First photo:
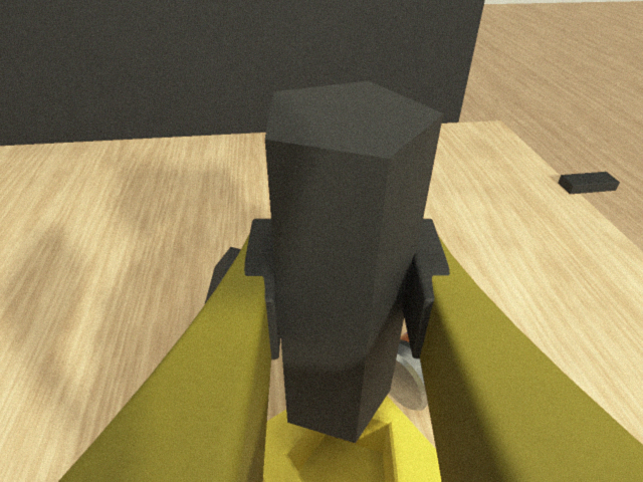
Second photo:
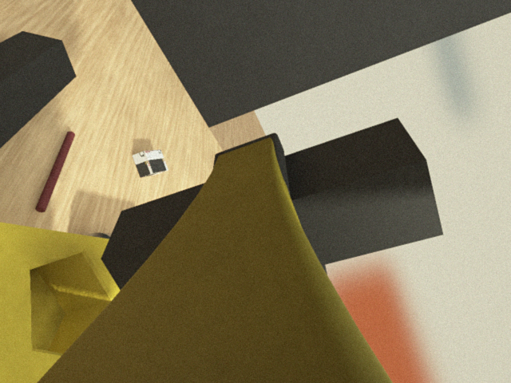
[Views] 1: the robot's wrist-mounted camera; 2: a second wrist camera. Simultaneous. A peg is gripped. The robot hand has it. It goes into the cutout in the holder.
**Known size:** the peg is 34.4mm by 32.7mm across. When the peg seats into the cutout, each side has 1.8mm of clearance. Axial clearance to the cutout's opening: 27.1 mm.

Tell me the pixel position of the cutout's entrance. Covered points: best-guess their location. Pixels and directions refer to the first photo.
[345, 453]
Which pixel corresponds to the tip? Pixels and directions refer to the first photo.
[334, 390]
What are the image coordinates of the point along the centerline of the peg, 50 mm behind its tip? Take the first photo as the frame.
[339, 279]
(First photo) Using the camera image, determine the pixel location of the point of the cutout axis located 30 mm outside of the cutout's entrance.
[349, 407]
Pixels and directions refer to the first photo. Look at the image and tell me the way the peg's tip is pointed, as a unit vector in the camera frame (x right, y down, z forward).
[-0.01, 0.77, 0.64]
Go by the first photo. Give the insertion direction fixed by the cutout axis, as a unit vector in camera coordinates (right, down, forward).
[-0.01, 0.78, 0.63]
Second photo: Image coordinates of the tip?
[137, 260]
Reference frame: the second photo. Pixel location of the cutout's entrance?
[74, 303]
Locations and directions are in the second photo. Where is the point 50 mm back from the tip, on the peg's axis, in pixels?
[272, 220]
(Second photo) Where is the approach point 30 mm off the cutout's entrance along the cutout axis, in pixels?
[146, 283]
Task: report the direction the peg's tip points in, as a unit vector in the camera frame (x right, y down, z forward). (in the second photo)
[-0.93, 0.30, 0.23]
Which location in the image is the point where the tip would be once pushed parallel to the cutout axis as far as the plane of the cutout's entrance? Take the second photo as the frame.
[74, 279]
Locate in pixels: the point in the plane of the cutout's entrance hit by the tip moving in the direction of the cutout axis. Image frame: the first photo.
[332, 433]
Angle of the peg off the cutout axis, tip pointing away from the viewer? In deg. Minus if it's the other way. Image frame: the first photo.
0
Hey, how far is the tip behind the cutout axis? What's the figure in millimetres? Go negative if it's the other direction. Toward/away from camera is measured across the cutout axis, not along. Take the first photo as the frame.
7.0
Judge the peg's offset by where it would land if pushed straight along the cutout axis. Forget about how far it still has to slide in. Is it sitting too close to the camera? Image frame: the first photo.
No
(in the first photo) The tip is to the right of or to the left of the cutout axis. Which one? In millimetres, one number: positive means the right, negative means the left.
-5.0
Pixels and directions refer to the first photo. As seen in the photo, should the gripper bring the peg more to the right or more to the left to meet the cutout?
It should bring it more to the right.
